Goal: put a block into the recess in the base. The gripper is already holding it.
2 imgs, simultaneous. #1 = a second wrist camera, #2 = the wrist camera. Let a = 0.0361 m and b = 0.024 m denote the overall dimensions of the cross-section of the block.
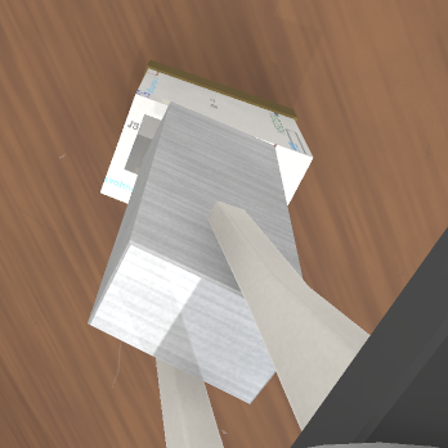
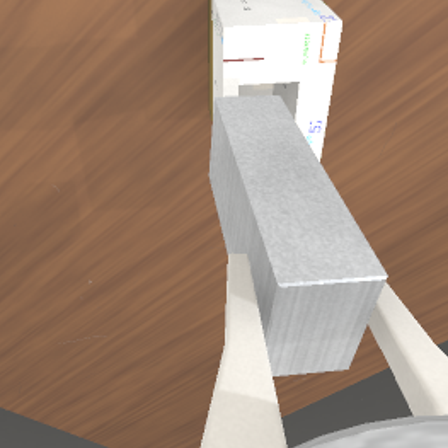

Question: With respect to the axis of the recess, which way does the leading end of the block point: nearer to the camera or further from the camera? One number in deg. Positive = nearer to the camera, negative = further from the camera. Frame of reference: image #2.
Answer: 1
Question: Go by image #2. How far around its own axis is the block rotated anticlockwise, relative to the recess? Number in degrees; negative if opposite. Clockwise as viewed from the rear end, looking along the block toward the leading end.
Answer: -4
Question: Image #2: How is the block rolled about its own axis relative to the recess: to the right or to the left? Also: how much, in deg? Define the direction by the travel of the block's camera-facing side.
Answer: 4 deg right
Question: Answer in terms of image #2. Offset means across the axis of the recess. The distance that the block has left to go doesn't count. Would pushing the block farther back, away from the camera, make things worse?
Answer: No
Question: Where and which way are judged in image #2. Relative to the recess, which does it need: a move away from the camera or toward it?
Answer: away
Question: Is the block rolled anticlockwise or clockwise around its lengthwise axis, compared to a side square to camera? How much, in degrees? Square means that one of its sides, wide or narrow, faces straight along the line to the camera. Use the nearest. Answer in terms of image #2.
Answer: 23 deg clockwise
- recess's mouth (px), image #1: [179, 159]
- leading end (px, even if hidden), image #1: [206, 152]
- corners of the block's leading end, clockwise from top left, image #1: [171, 102], [272, 145], [239, 200], [145, 158]
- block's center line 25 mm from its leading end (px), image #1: [203, 187]
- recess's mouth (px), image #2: [266, 122]
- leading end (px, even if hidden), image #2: [242, 136]
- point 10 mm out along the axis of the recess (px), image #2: [271, 134]
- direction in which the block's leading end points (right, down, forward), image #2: [-0.10, -0.55, 0.83]
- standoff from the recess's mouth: 18.2 mm
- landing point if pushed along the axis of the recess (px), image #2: [235, 112]
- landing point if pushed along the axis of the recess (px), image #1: [206, 134]
